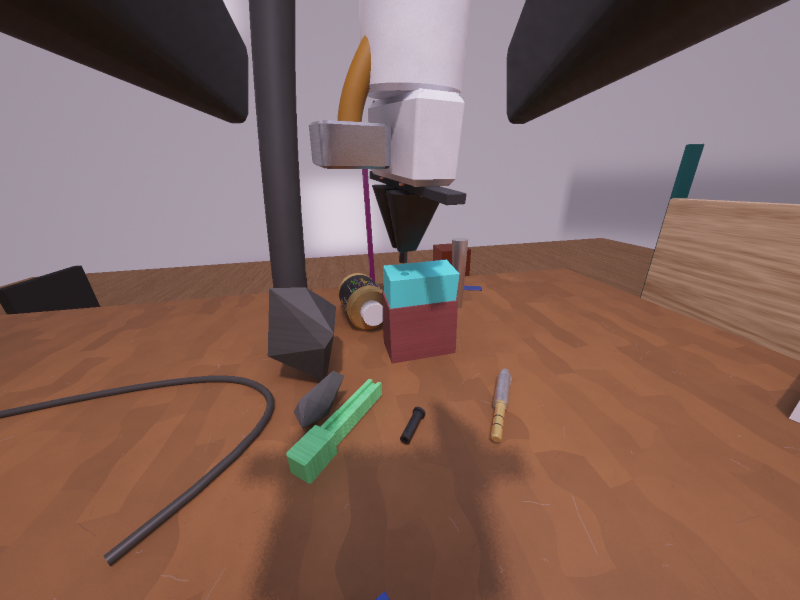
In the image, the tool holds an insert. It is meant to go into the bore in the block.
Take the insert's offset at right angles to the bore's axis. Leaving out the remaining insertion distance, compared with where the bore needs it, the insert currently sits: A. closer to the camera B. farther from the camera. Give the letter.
B
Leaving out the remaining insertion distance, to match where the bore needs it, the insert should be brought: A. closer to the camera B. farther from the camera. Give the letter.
A
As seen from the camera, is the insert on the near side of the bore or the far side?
far
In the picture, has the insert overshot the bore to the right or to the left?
It has overshot to the left.
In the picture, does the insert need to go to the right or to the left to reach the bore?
It needs to go to the right.
